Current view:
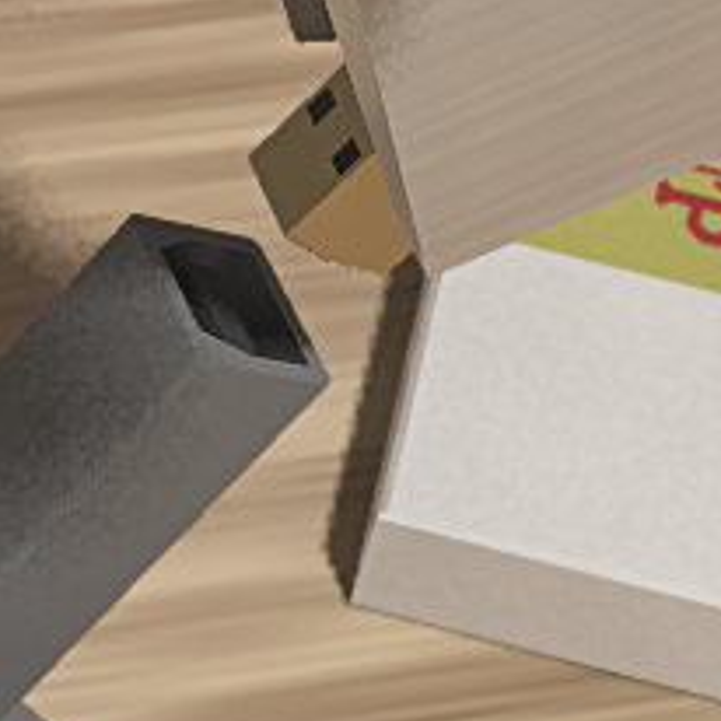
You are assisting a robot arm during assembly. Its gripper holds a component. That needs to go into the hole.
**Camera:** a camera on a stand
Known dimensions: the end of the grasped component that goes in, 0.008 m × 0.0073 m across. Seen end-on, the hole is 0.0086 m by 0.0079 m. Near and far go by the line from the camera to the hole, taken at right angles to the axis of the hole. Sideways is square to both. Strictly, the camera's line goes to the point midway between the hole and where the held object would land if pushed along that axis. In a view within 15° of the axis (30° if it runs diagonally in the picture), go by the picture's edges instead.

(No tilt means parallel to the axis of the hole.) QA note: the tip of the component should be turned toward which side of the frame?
Right
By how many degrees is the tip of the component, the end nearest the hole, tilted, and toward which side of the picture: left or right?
3° to the left
